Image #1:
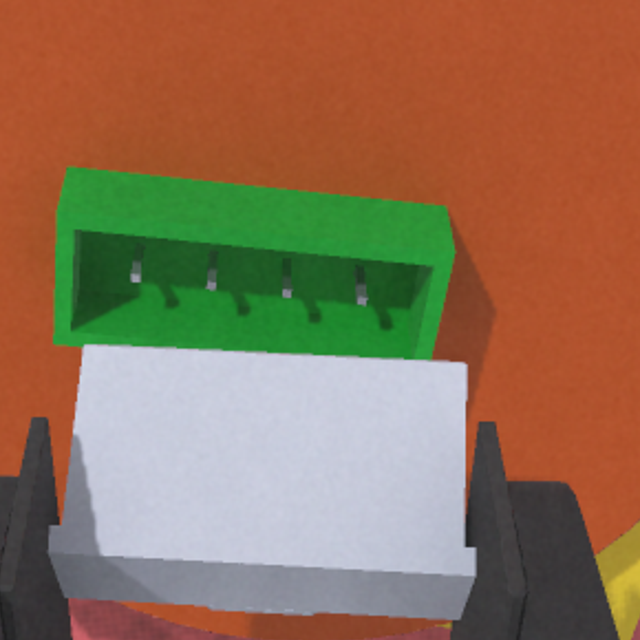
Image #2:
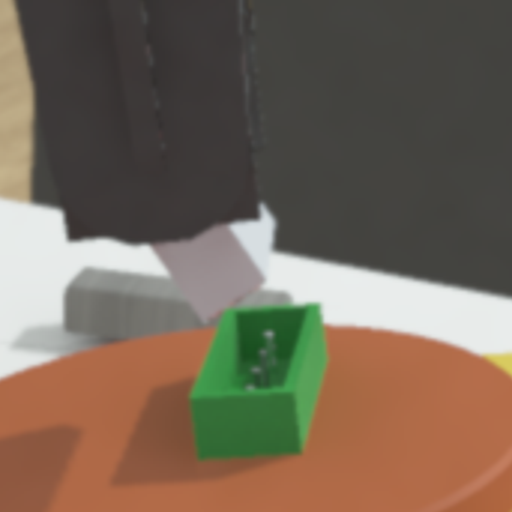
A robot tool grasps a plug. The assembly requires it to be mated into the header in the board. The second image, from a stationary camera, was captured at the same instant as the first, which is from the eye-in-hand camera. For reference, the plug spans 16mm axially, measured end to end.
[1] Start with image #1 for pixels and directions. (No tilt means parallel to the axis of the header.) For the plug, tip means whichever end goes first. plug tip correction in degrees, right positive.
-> -3
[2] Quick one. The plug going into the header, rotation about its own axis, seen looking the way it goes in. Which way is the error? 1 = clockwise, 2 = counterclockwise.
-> 2
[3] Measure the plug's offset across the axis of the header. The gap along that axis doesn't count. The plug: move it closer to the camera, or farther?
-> Closer
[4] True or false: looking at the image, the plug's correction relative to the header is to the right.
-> False
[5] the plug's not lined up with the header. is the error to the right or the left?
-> to the right
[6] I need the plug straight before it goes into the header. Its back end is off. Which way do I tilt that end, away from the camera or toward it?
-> Toward the camera.
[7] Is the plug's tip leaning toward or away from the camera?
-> It's leaning toward the camera.
